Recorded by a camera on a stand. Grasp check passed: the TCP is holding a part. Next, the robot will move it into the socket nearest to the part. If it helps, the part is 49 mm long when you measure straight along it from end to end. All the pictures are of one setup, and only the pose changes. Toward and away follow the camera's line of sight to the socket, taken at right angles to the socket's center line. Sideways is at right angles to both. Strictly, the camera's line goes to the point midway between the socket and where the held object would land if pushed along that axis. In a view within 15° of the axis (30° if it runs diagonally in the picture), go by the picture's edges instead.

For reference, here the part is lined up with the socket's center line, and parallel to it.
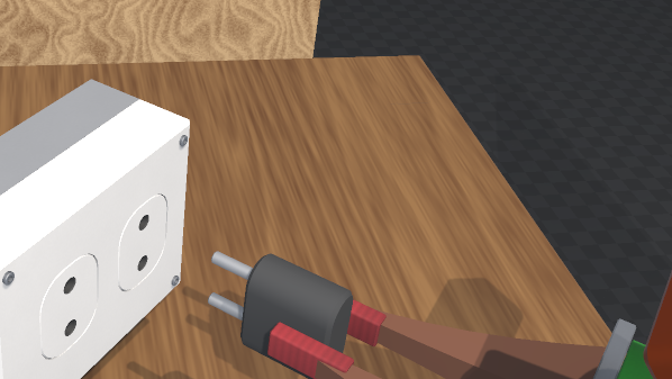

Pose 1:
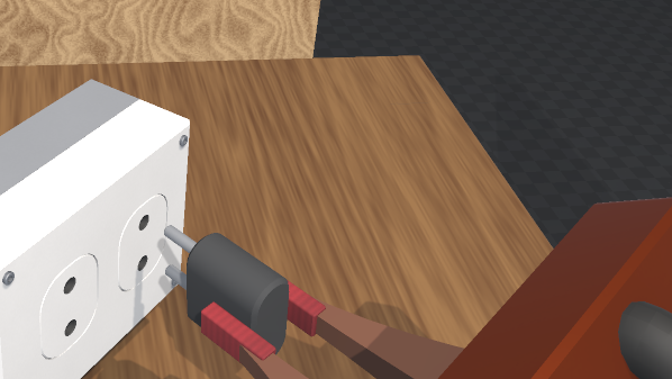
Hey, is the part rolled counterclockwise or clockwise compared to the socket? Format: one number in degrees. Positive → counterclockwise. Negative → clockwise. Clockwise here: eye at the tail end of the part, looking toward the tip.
+4.8
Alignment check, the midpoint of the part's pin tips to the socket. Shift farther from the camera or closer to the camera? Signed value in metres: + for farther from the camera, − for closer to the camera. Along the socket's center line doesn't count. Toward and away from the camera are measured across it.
+0.0055
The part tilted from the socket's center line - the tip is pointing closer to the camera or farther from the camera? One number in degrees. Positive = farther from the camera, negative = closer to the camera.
+8.0
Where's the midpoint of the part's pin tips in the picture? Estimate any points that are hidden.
(168, 249)
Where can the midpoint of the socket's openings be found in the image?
(143, 243)

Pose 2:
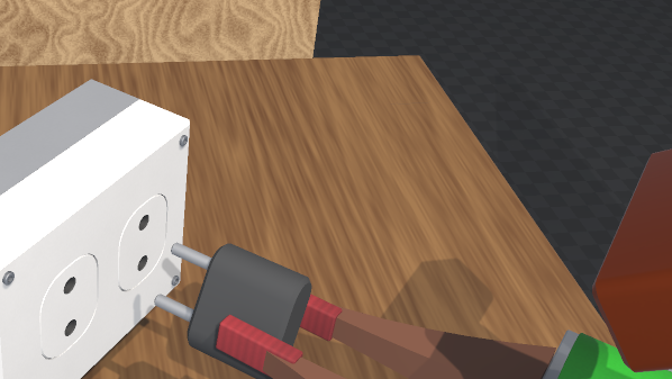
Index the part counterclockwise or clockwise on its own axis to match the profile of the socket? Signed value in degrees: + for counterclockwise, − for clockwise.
+30.1
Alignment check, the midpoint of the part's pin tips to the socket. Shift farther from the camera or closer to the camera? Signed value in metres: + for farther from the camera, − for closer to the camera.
+0.0080
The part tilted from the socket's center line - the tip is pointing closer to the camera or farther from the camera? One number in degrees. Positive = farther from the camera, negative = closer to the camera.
-1.3
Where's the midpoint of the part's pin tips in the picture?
(165, 273)
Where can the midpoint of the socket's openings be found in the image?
(143, 243)

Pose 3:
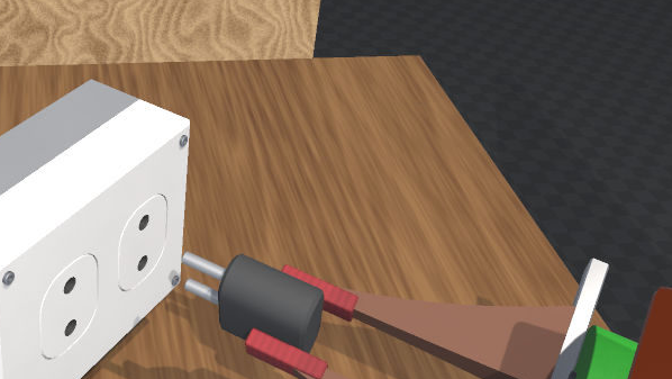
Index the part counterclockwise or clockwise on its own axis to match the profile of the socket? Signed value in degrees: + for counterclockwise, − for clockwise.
-19.3
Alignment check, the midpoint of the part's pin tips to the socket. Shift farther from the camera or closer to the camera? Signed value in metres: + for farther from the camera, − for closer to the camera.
+0.0017
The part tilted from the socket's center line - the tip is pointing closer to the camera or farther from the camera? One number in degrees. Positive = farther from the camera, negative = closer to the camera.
-7.4
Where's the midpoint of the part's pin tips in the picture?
(185, 270)
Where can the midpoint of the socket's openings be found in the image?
(143, 243)
